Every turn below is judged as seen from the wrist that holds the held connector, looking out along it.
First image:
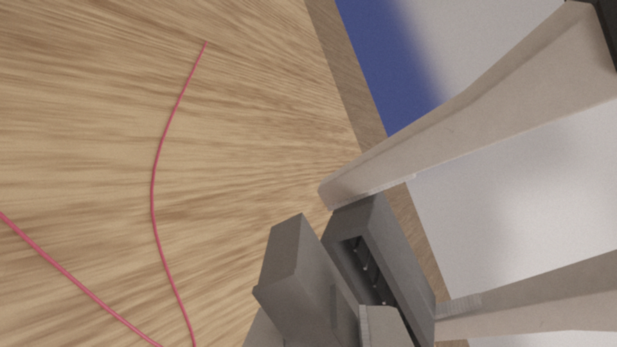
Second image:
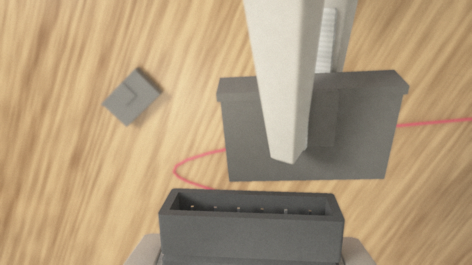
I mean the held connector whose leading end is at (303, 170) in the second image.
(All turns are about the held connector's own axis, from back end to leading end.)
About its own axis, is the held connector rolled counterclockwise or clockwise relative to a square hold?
Counterclockwise
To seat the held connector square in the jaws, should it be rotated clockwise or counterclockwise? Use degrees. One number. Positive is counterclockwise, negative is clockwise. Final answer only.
-28
